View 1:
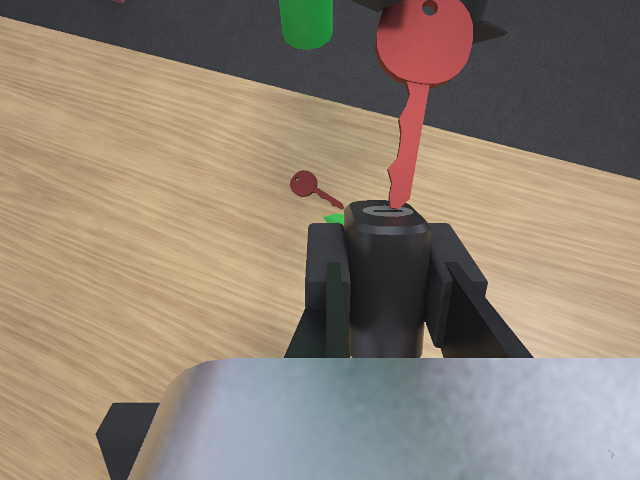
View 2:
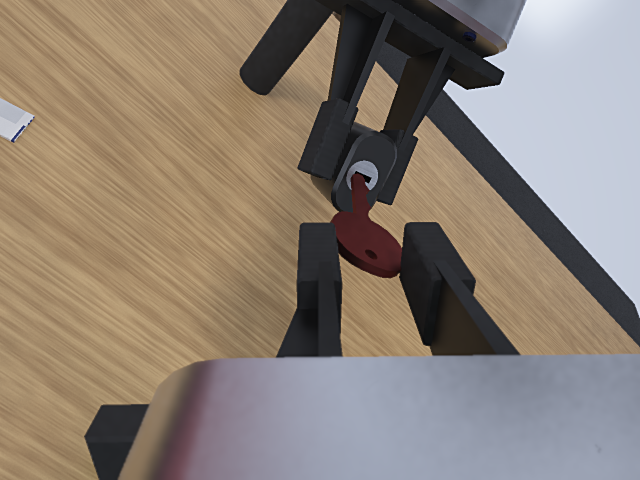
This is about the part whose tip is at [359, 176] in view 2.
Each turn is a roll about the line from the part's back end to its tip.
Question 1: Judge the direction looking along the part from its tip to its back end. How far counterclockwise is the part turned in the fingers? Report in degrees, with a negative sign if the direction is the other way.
27

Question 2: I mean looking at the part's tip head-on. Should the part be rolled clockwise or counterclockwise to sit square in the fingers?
clockwise
